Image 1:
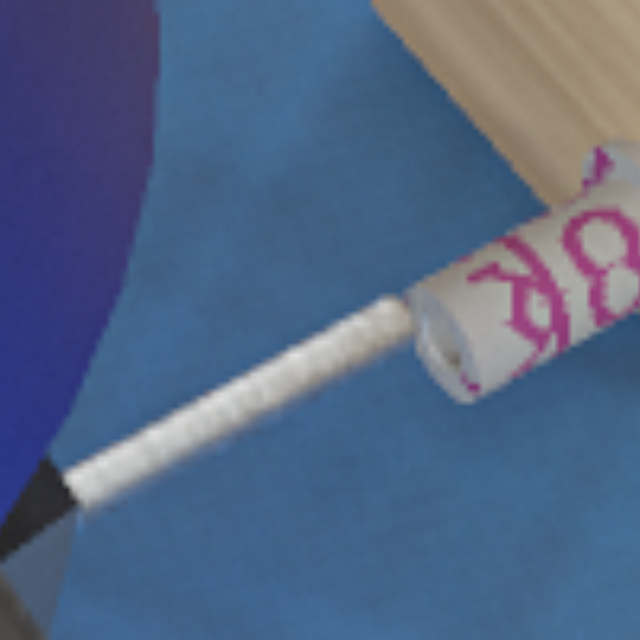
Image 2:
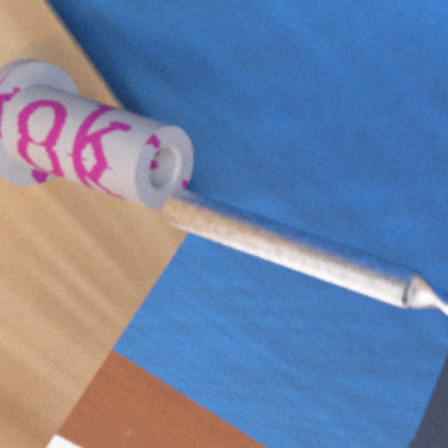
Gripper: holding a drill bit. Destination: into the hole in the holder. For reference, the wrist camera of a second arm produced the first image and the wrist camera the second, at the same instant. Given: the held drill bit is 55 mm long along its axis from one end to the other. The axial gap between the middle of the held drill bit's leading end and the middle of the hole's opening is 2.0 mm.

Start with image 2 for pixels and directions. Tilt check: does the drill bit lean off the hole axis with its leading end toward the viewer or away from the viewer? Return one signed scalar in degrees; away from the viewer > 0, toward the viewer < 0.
0.3
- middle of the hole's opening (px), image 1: [441, 344]
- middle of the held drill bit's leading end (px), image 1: [404, 318]
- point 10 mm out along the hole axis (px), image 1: [304, 420]
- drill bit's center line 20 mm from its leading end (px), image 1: [125, 470]
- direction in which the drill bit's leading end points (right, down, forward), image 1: [0.83, -0.48, 0.28]
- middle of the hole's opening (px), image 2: [165, 168]
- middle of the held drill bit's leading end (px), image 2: [173, 205]
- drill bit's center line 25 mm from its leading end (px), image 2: [419, 292]
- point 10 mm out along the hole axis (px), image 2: [259, 199]
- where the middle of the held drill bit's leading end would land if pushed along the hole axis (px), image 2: [155, 199]
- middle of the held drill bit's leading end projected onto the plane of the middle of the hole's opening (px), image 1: [431, 303]
